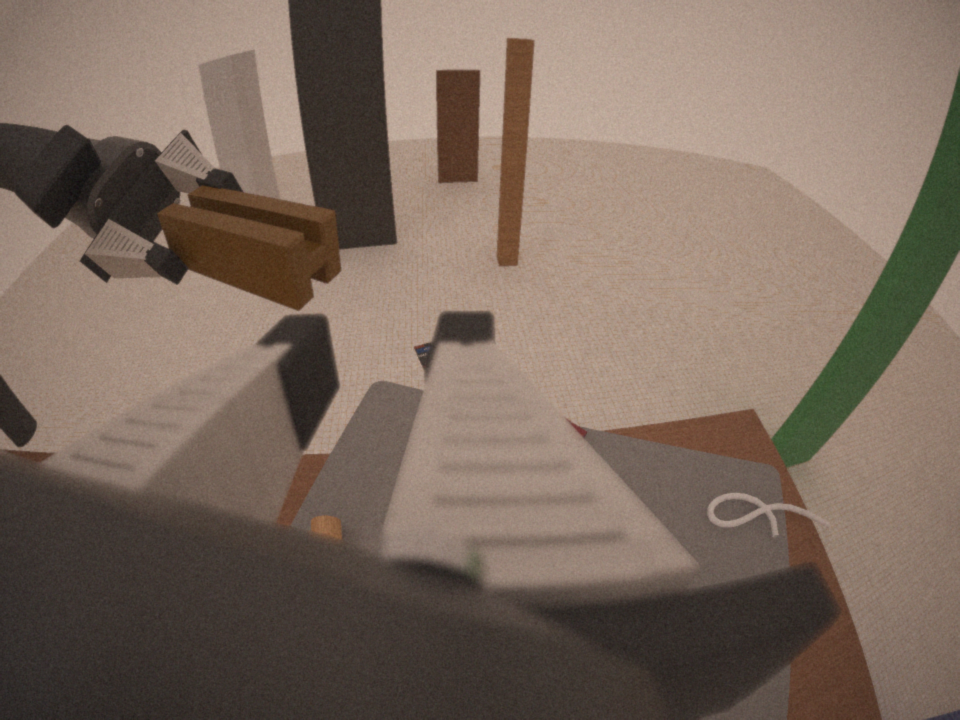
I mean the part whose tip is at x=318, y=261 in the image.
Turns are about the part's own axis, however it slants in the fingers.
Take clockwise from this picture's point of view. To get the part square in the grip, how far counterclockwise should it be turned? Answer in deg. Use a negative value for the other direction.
23
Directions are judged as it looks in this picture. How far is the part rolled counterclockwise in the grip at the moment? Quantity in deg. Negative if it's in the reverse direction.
-23
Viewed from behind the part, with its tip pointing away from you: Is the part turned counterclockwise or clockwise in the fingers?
counterclockwise
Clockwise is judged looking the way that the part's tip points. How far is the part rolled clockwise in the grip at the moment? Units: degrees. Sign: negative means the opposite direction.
-23
